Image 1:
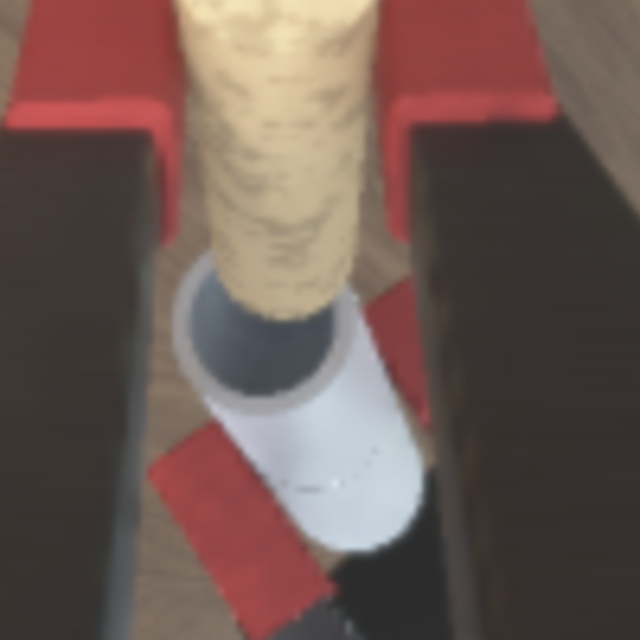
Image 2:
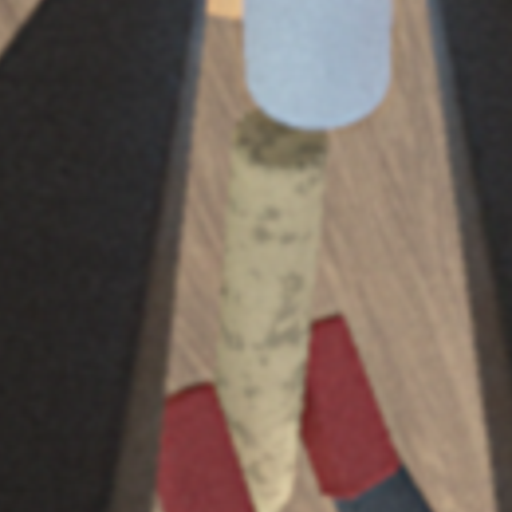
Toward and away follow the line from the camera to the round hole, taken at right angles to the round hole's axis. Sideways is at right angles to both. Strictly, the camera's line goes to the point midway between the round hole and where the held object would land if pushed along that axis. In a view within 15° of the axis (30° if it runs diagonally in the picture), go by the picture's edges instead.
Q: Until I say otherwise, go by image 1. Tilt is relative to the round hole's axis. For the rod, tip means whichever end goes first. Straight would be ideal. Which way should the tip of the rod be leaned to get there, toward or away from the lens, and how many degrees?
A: Toward the lens, 6°
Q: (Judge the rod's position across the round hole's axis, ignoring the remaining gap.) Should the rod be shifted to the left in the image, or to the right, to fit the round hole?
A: It should be shifted to the left.
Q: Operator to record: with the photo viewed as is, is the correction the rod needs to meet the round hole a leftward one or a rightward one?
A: Leftward
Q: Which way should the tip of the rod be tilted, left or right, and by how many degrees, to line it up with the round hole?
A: Right, 6 degrees
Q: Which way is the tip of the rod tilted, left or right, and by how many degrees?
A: Left, 6 degrees
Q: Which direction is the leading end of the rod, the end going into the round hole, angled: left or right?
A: left
